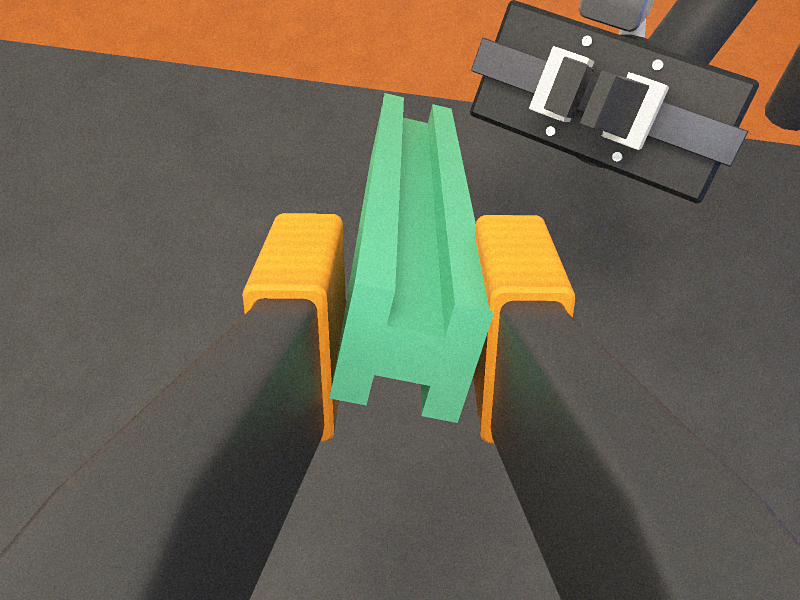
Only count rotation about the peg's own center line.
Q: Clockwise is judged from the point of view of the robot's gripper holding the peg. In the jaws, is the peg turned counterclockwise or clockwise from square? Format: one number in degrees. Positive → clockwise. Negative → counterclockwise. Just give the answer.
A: 13
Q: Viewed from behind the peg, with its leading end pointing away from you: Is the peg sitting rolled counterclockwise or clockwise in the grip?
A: Clockwise
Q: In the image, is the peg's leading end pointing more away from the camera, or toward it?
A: Away
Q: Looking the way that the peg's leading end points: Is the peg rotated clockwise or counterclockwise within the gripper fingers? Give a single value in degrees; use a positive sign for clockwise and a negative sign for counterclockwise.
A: 13
